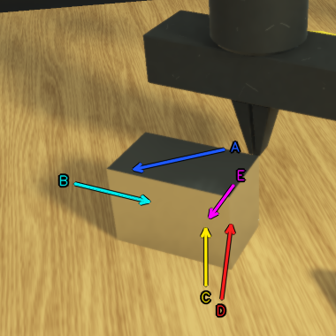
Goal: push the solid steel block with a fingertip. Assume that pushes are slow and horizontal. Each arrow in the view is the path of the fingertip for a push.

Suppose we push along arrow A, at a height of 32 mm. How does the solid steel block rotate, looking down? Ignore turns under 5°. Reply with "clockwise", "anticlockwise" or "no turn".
anticlockwise
